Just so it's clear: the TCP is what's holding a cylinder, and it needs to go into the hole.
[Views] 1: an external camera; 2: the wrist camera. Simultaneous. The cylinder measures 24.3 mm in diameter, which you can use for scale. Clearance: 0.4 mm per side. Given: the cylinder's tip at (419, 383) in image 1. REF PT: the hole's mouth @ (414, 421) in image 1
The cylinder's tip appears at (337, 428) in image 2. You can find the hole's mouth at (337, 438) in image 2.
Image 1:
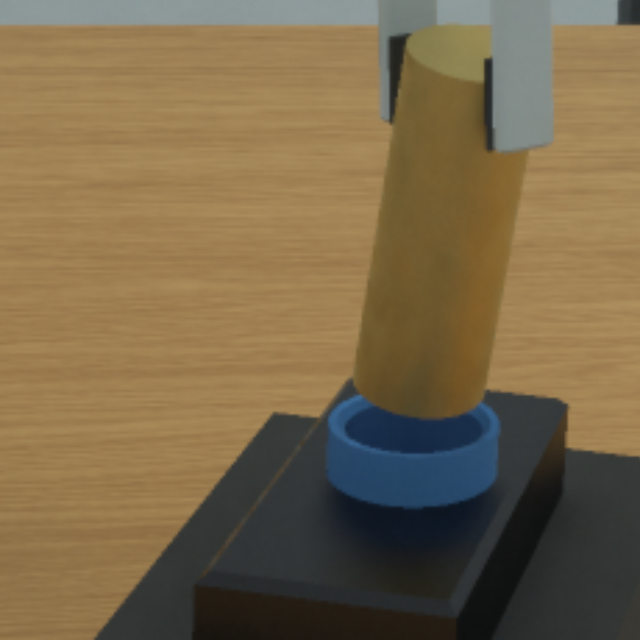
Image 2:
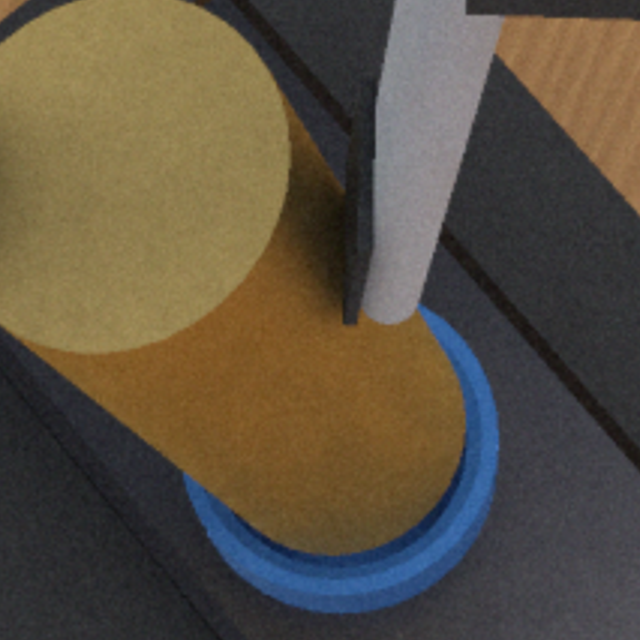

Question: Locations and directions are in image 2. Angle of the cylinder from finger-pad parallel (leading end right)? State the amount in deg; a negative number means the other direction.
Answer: 16
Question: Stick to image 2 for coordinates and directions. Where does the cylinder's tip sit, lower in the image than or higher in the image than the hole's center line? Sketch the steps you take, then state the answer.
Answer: Leading end at (337, 428), hole at (337, 438)
Gap along the axis ≈ 7.2 mm
Pushed straight in, it lands at (341, 447)
Its miss has a component of 9.3 px down in the image
Scale that way ≈ 10.04 px/mm
Offset = 9.3 / 10.04 = 0.9 mm
Answer: lower
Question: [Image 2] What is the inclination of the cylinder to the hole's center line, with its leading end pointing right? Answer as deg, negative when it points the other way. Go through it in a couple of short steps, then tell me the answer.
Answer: Leading end at (337, 428)
50 mm back along its center line: (183, 255)
If it were straight, that would be at (297, 248)
The difference has a component of 115.0 px left
At about 13.86 px/mm, that's 115.0 / 13.86 = 8.3 mm
Its top leans asin(8.3 / 50) = 10° that way, so its leading end points right
Answer: 10
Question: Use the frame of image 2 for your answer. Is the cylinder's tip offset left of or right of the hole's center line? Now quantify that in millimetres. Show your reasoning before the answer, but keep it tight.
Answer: Leading end at (337, 428), hole at (337, 438)
Gap along the axis ≈ 7.2 mm
Pushed straight in, it lands at (341, 447)
Its miss has a component of 4.0 px right
Scale that way ≈ 10.29 px/mm
Offset = 4.0 / 10.29 = 0.4 mm
Answer: right, 0.4 mm
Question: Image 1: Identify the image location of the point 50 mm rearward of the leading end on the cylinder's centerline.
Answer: (460, 139)
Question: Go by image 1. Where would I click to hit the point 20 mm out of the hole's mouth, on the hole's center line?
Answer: (419, 319)
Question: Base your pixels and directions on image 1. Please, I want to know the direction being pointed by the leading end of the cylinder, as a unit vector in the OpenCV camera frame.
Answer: [-0.20, 0.92, 0.35]
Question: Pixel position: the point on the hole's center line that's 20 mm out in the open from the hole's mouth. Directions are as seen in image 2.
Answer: (325, 380)
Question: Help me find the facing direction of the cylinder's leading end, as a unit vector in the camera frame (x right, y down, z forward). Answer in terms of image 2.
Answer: [0.24, 0.13, 0.96]
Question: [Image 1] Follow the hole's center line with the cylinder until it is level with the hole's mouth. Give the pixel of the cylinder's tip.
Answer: (417, 419)
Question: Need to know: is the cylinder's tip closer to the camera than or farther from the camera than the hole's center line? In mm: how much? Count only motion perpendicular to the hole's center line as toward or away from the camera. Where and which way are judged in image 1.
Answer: farther, 0.9 mm
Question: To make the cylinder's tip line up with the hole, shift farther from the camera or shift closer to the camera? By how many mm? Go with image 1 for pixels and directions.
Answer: closer, 0.9 mm
